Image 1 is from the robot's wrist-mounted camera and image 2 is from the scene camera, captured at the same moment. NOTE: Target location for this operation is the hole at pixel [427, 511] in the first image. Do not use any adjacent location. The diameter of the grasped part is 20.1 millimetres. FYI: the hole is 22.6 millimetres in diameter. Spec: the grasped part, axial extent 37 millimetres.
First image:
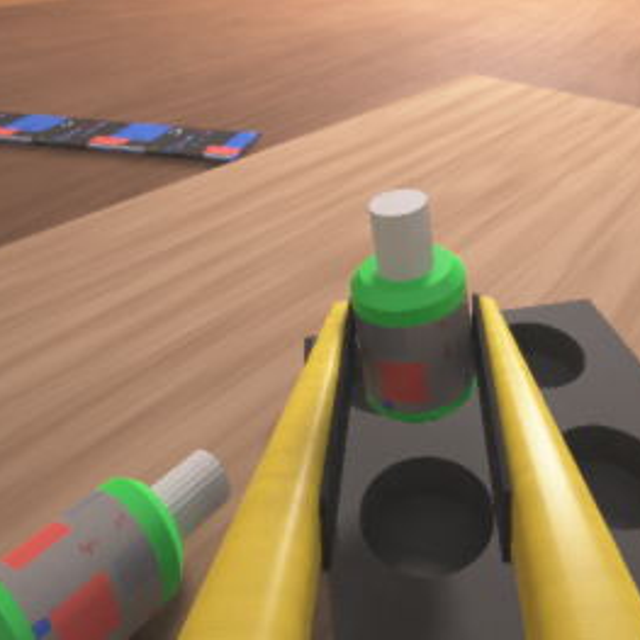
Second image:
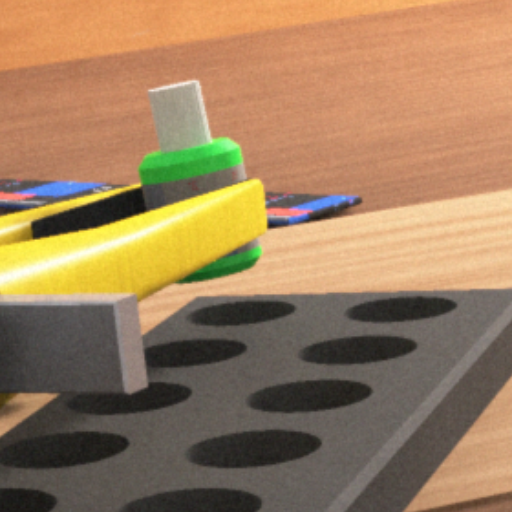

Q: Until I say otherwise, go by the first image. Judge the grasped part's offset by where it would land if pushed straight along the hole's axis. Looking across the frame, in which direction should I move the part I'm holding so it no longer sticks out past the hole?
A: To the right.
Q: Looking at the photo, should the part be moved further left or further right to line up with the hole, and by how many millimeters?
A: Further right, 2 mm
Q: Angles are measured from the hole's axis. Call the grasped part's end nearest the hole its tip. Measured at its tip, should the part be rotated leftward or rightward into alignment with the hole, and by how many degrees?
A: Leftward, 8.1°
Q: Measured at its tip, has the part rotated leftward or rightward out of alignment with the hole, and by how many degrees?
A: Rightward, 8.1°
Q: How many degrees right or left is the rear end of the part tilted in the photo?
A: 8.1° left.
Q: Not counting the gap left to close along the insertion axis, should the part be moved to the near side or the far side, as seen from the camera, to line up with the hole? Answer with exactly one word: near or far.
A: near
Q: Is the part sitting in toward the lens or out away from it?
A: out
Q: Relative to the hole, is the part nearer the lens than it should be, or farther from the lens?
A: Farther
